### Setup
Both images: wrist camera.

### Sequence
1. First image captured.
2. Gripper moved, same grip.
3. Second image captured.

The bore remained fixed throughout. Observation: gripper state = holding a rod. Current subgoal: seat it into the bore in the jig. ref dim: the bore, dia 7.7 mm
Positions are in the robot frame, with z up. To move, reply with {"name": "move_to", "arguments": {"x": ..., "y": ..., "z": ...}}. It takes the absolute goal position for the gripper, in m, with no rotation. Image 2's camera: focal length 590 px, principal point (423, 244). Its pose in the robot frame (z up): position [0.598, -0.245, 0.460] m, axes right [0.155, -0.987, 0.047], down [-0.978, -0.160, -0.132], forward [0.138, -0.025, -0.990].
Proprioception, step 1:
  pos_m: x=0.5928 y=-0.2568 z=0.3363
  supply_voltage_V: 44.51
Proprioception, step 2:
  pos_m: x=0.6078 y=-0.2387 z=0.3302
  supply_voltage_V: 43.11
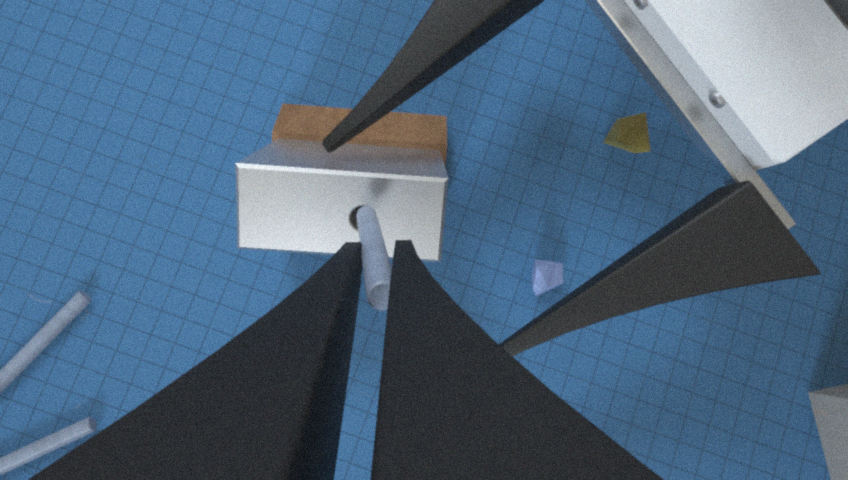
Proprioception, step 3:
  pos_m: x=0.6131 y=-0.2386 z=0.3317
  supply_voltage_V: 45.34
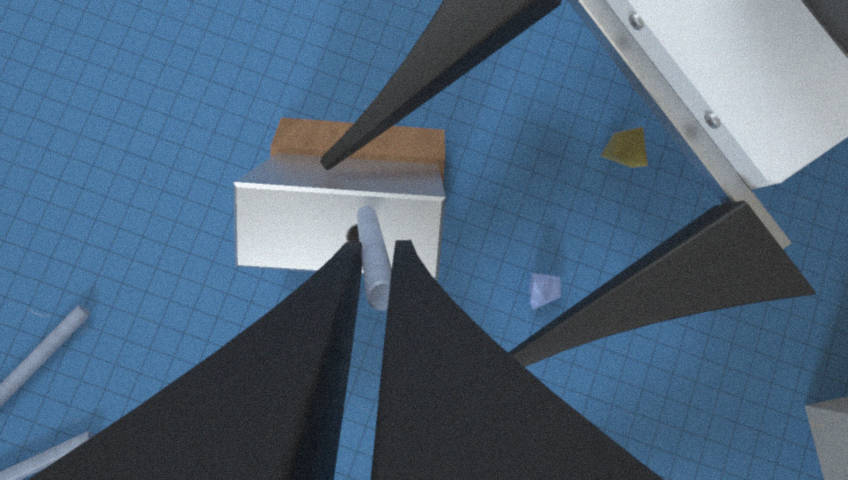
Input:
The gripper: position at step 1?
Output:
x=0.5928 y=-0.2568 z=0.3363
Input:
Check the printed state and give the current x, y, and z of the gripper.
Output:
x=0.6131 y=-0.2386 z=0.3317
